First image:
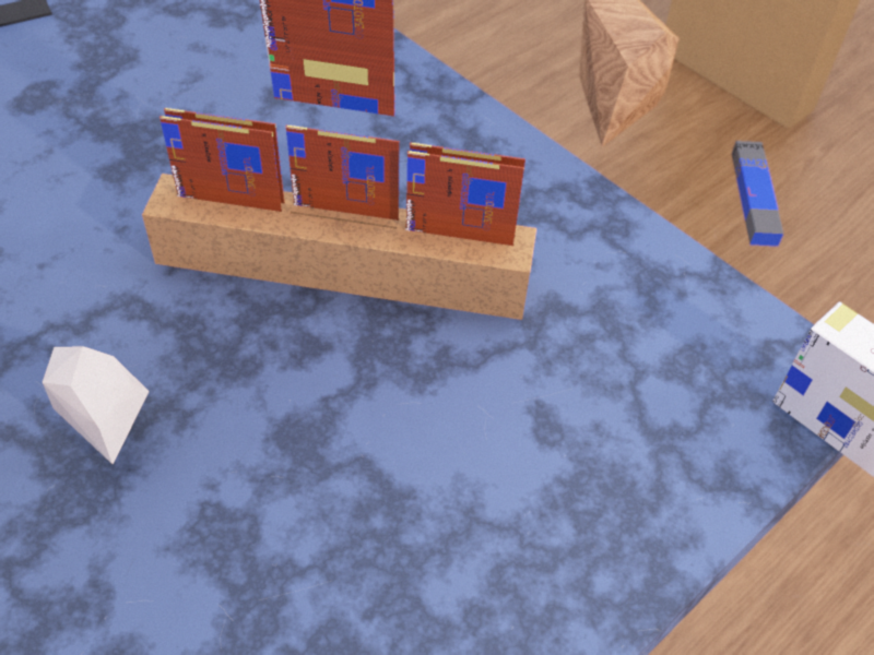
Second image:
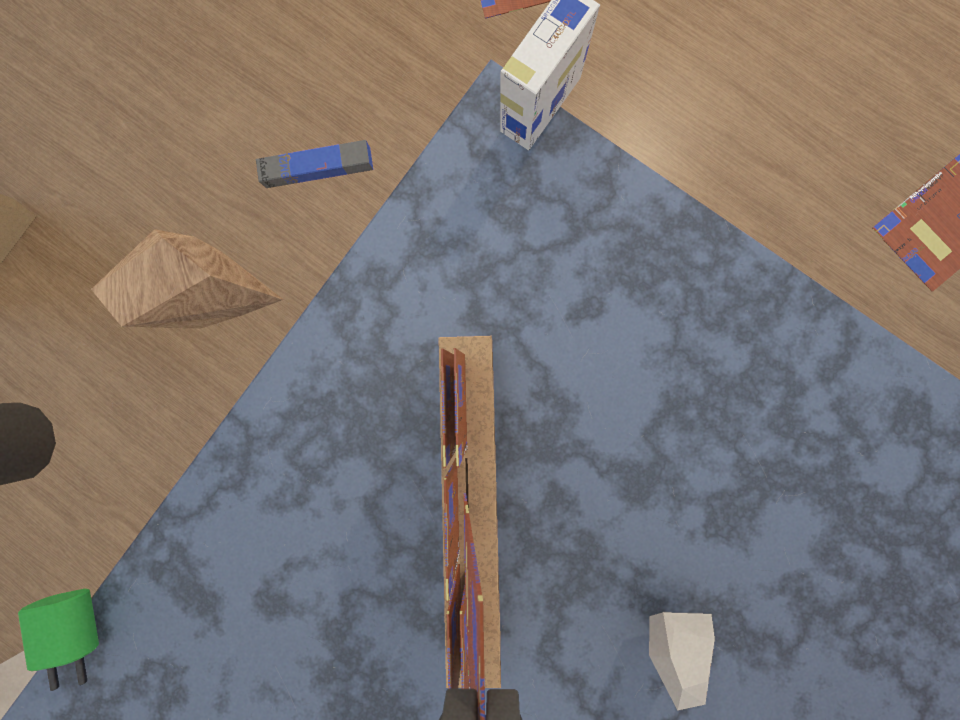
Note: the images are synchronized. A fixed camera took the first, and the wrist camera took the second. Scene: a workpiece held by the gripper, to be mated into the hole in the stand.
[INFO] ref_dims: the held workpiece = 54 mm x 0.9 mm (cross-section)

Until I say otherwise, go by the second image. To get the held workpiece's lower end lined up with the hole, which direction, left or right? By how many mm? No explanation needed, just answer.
5 mm left

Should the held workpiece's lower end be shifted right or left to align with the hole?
left

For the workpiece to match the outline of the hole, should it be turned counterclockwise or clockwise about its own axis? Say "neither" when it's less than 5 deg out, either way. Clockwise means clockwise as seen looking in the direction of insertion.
neither

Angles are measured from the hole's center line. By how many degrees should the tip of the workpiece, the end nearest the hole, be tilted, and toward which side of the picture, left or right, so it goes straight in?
6° to the right

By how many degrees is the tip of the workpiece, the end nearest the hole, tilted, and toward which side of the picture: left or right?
6° to the left

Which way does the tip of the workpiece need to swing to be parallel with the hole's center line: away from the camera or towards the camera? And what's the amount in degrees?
2 deg towards

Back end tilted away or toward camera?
toward

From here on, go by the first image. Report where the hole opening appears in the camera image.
[343, 220]

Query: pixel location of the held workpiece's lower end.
[334, 106]

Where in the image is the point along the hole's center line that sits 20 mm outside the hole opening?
[342, 191]

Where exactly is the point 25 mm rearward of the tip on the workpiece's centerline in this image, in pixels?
[330, 64]

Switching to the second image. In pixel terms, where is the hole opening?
[467, 506]

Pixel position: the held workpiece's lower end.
[465, 563]

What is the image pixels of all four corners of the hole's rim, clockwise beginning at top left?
[465, 459], [467, 459], [469, 554], [467, 554]

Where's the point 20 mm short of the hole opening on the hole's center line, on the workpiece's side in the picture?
[464, 517]

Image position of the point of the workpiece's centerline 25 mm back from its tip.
[468, 594]

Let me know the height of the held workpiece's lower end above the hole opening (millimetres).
76

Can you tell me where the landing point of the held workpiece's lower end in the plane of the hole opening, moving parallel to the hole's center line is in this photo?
[476, 506]

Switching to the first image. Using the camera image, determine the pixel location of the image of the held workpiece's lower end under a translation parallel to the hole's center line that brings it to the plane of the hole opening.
[341, 226]

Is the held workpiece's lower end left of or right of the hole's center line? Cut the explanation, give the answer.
left

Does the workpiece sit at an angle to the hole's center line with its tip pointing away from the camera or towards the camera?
away

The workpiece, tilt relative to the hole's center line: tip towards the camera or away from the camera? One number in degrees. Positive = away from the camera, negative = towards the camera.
7
